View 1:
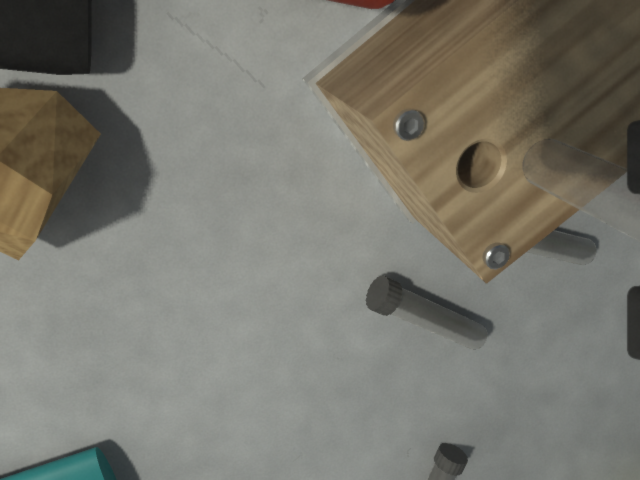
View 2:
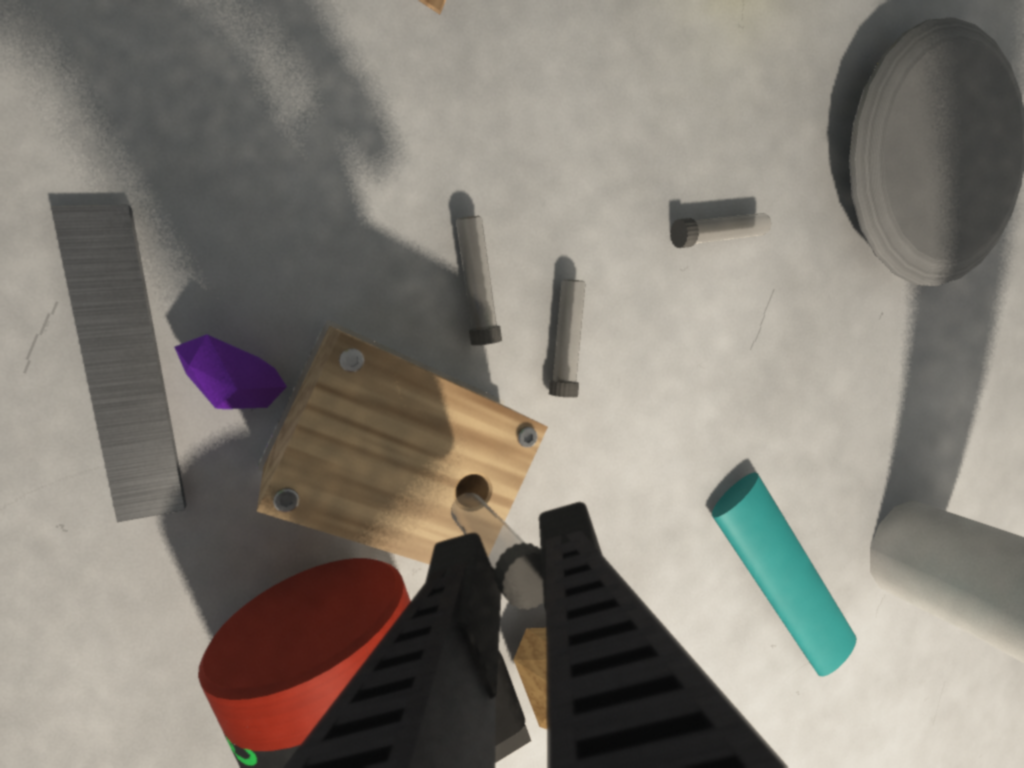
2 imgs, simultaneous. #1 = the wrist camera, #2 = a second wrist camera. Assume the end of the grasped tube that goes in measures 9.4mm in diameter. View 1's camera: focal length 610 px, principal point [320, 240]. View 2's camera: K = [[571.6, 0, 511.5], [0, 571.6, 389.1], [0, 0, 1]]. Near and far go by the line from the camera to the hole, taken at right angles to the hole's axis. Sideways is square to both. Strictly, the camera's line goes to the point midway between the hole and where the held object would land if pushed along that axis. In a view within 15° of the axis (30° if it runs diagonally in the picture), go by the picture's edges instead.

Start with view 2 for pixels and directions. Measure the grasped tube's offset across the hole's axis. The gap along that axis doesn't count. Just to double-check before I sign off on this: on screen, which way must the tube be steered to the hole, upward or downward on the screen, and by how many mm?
Downward, 1.0 mm

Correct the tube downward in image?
Yes

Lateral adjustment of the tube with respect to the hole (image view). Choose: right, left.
Right
